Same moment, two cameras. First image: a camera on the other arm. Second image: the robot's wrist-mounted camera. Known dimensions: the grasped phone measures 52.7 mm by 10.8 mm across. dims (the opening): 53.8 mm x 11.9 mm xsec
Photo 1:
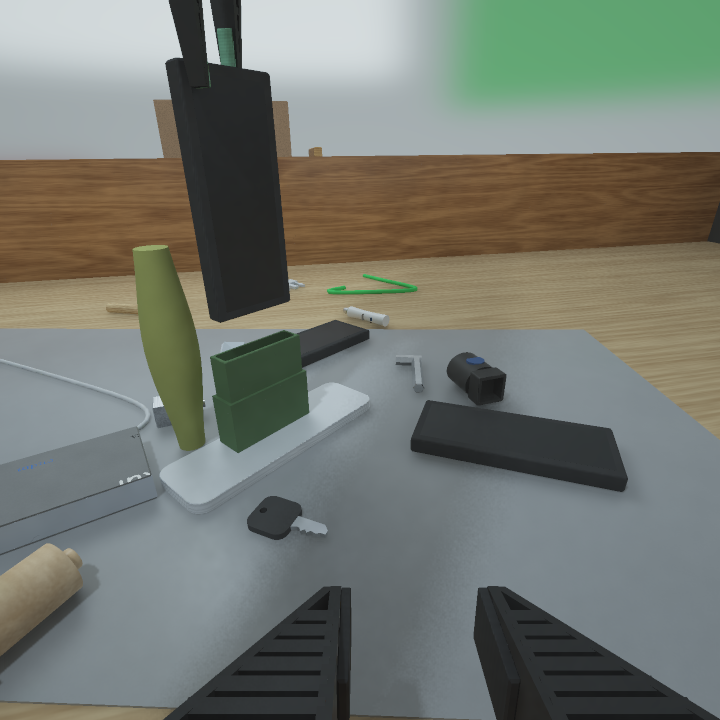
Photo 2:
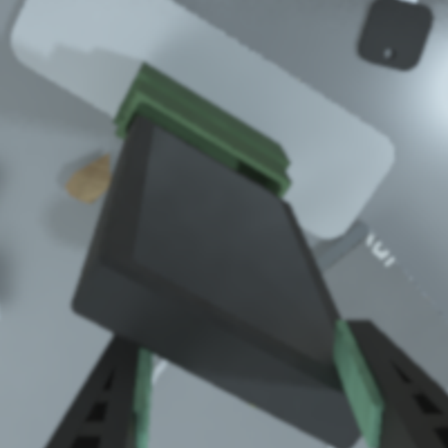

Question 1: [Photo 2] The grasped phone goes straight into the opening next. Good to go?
Yes. It's lined up and straight, so guide it straight in.
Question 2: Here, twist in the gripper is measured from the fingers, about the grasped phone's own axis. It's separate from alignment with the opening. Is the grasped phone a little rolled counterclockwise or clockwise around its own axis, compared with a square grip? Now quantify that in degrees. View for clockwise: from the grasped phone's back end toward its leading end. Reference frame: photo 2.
32° clockwise
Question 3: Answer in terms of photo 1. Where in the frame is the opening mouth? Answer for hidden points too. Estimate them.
(257, 344)
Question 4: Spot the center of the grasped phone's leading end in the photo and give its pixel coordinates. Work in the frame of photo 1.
(252, 310)
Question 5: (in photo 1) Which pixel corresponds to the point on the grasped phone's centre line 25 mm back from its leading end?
(247, 269)
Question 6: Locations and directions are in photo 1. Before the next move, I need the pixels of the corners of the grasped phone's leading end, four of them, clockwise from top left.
(212, 319), (280, 299), (288, 301), (220, 322)
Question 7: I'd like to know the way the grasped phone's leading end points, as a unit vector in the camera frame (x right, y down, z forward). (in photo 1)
[0.02, 0.91, 0.42]
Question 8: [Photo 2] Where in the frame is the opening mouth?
(204, 159)
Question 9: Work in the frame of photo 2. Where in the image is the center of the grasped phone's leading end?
(208, 175)
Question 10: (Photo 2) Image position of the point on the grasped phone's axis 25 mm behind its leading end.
(210, 197)
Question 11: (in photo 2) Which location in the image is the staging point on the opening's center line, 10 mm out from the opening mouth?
(205, 166)
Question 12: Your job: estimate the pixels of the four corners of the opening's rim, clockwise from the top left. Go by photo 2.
(140, 98), (285, 185), (265, 216), (121, 132)
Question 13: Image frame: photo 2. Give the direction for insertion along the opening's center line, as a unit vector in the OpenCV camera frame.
[0.01, -0.45, 0.89]
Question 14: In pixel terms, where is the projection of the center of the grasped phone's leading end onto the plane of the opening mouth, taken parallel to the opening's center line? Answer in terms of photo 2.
(205, 159)
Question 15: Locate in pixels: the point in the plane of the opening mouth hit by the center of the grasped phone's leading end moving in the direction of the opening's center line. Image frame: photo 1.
(257, 345)
